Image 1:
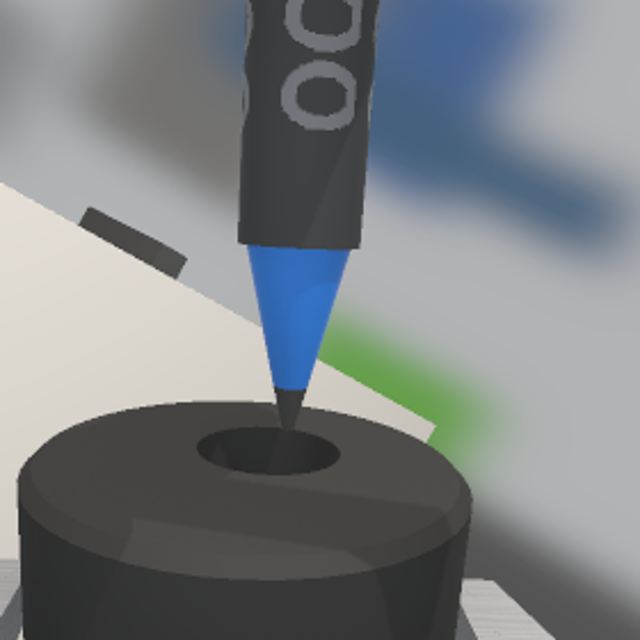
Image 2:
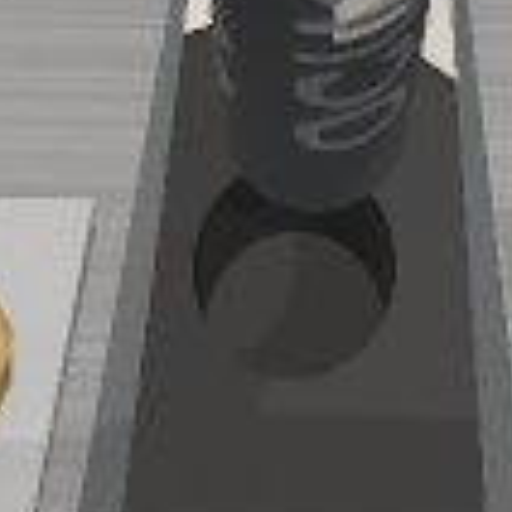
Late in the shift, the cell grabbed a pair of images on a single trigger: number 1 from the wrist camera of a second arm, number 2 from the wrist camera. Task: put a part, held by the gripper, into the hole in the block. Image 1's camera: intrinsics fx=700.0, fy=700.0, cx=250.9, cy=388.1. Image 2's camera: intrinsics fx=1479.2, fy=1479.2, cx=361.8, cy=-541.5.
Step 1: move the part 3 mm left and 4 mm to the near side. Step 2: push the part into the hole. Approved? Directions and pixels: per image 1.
Yes. It's already straight, so go ahead.
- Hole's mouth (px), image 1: (268, 448)
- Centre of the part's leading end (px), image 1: (287, 429)
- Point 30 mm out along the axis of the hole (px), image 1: (280, 218)
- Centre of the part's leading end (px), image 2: (313, 205)
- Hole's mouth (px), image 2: (294, 262)
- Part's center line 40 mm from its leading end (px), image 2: (318, 36)
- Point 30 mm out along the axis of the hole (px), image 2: (294, 153)
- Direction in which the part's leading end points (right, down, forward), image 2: [-0.03, 0.69, 0.73]
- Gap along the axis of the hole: 2 mm
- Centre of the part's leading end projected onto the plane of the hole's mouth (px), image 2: (313, 210)
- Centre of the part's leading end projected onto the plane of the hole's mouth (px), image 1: (287, 439)
